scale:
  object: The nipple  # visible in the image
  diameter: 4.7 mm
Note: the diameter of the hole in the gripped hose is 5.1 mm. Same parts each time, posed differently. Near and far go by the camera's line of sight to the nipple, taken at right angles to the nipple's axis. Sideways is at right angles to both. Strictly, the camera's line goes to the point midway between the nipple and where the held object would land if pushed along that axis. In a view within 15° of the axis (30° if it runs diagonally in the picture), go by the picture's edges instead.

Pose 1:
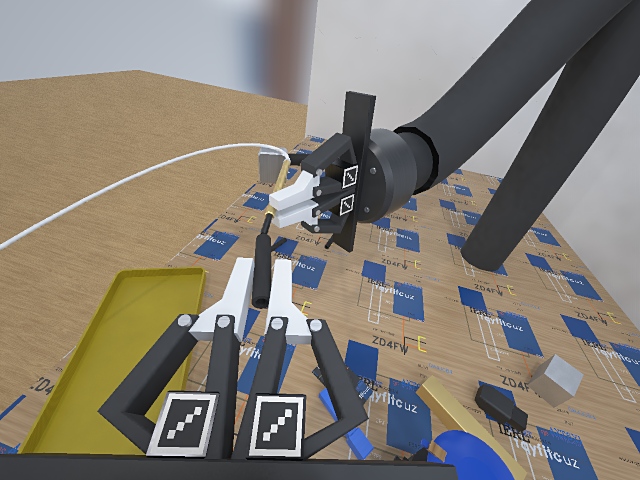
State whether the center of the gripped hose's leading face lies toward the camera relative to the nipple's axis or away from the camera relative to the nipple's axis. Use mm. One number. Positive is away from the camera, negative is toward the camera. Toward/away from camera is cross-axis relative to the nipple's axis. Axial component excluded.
-2.6
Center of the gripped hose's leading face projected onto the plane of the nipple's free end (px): (265, 232)

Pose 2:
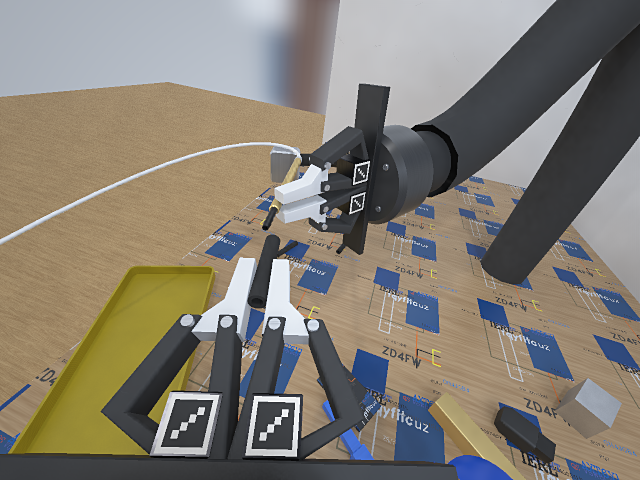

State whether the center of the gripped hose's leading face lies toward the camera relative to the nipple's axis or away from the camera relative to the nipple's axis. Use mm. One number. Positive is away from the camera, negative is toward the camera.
4.0
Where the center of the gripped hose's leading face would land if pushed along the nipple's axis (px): (274, 238)

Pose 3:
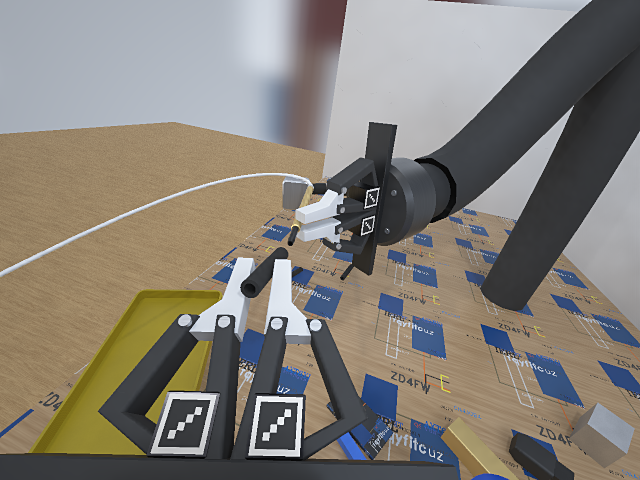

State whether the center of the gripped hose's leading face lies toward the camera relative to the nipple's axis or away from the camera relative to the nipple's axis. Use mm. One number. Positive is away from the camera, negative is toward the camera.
1.6
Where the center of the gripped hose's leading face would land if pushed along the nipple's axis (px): (285, 244)

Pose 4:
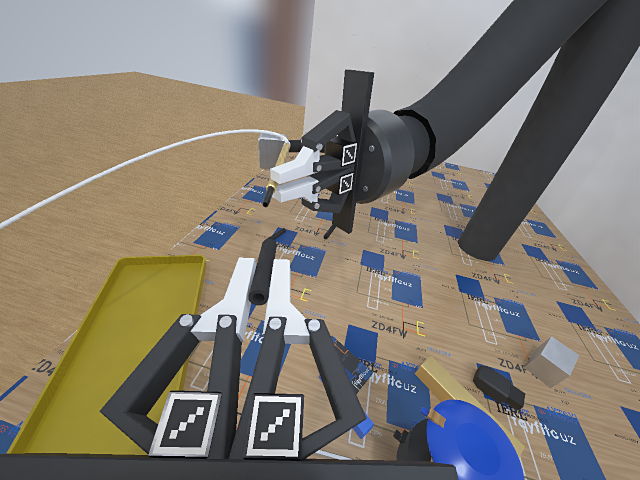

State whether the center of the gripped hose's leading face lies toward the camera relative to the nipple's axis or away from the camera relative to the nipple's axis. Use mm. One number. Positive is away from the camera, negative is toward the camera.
12.1
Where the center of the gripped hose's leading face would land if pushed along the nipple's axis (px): (274, 225)
